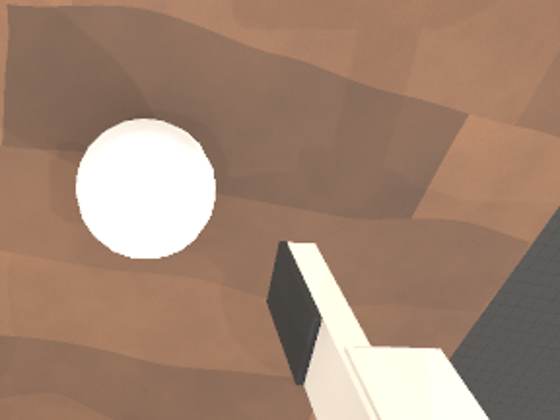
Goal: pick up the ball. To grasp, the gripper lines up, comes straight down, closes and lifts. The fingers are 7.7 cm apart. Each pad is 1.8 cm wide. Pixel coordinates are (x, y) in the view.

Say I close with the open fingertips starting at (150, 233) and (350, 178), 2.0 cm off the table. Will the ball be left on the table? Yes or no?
Yes
